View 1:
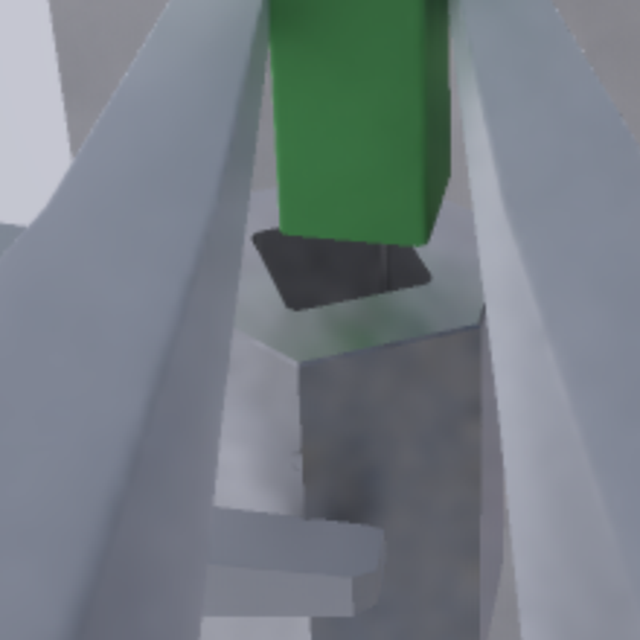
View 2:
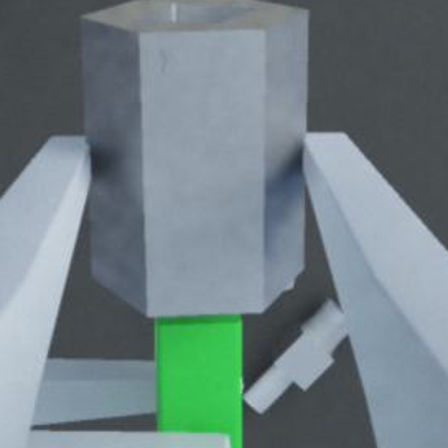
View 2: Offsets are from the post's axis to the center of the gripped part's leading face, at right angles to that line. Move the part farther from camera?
Yes
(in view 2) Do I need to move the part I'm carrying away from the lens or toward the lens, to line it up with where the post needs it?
I need to move it away from the lens.
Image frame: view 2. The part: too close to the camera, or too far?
Too close
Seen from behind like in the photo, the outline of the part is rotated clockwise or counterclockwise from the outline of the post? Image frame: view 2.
clockwise
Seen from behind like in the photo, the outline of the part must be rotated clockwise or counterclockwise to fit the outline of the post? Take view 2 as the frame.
counterclockwise
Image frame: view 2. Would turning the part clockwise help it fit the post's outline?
No.
